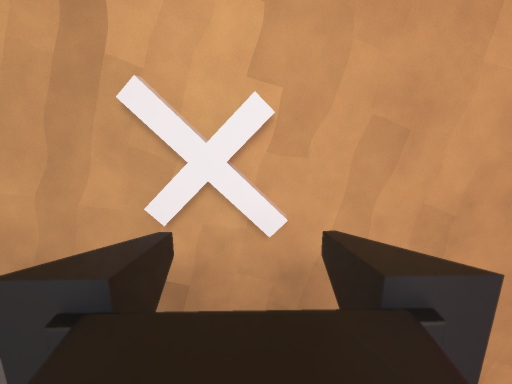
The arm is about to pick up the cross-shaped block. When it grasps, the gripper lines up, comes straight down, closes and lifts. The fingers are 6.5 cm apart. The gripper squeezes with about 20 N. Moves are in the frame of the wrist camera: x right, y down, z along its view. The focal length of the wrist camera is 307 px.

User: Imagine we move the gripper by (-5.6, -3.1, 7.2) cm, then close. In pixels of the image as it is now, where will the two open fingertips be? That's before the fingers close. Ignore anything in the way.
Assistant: (118, 179) and (215, 179)

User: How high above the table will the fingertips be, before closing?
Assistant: 1.0 cm

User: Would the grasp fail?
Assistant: Yes

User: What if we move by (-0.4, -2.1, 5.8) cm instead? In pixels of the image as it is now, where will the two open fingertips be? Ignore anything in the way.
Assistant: (192, 194) and (296, 193)
